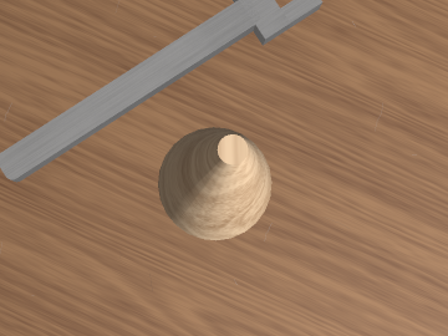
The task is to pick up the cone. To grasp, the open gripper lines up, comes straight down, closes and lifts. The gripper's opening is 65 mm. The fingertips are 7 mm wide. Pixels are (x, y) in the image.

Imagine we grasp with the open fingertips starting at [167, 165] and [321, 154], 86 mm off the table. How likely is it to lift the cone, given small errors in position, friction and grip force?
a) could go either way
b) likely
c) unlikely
b
